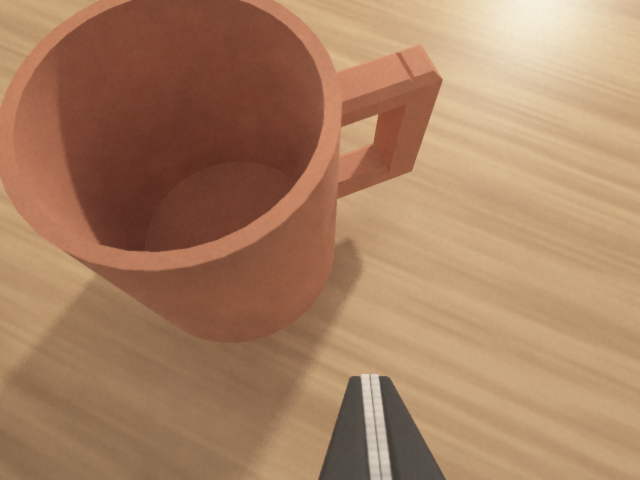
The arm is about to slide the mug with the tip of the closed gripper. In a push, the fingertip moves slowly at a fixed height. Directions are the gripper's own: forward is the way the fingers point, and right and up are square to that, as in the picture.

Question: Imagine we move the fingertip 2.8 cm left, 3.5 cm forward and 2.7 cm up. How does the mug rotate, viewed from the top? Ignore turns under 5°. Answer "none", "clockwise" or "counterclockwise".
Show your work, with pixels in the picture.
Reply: The push goes from [368, 389] to [256, 215].
In the picture, it goes mostly up.
The center of mass is at [237, 195]. Projected to the push's height, it's at [231, 179].
The push's line passes through the center of mass.
Pushing up, through the center of mass, slides it with almost no turn.
Answer: none
